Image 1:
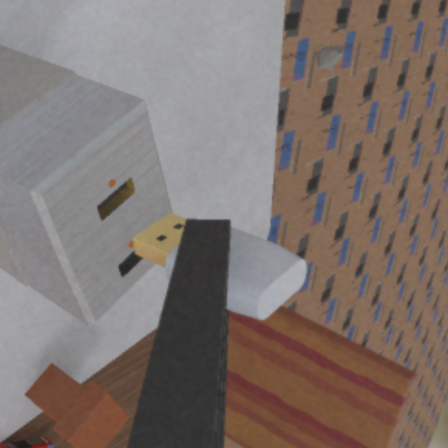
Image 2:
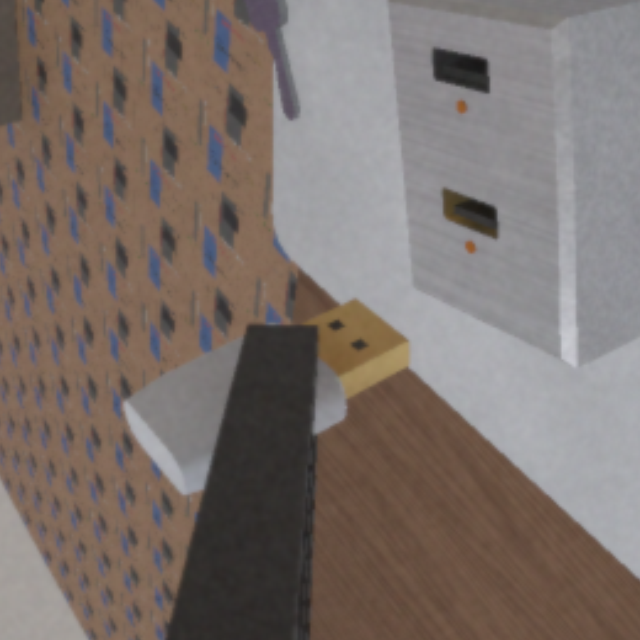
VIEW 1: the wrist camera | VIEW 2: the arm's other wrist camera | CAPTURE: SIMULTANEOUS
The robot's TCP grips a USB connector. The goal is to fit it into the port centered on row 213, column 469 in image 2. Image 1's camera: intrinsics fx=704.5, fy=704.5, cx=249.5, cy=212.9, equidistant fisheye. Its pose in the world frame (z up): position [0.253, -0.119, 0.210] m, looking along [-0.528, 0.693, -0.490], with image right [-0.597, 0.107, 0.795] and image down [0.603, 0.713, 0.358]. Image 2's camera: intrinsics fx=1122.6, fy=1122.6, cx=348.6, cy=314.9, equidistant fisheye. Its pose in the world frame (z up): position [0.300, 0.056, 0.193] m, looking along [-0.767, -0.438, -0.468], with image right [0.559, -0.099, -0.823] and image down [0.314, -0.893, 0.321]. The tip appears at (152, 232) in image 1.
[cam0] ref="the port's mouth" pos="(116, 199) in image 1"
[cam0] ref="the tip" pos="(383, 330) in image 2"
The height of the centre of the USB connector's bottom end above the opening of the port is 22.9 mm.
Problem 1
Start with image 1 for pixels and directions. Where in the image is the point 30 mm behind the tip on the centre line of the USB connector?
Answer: (261, 279)
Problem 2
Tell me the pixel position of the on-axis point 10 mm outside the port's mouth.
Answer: (144, 213)
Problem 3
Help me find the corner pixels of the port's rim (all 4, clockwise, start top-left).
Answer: (96, 206), (131, 176), (135, 191), (101, 222)
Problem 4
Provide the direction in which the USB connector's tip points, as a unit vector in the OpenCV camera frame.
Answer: [-0.78, -0.29, 0.55]
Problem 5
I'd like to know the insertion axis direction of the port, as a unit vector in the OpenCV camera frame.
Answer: [-0.79, -0.36, 0.49]
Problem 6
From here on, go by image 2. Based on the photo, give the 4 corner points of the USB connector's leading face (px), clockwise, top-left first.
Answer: (356, 296), (410, 339), (411, 365), (358, 322)
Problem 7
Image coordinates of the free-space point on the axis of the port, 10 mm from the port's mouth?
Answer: (415, 232)
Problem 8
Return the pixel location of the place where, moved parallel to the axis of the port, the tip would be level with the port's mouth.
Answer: (510, 278)
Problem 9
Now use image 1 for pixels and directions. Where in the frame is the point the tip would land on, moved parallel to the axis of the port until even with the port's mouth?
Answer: (83, 196)
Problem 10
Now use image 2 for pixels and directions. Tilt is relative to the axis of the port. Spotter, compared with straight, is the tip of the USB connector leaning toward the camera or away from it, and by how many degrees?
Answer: Toward the camera, 3°
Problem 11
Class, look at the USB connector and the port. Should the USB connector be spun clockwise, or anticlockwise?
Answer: anticlockwise
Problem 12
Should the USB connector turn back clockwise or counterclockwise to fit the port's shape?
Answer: counterclockwise
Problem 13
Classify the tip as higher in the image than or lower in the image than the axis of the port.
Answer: Lower
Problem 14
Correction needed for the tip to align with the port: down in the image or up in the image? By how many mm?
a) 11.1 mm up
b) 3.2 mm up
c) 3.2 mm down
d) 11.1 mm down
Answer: a
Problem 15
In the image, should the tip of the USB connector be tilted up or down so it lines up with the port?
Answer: down
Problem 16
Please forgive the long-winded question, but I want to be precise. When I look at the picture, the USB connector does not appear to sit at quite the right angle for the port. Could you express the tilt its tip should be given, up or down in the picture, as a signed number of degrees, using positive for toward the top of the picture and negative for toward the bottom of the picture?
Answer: -5°
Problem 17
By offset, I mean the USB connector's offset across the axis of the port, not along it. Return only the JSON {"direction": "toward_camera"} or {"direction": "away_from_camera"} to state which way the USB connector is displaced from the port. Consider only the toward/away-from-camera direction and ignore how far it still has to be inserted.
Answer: {"direction": "toward_camera"}
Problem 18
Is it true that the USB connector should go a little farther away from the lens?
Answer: Yes
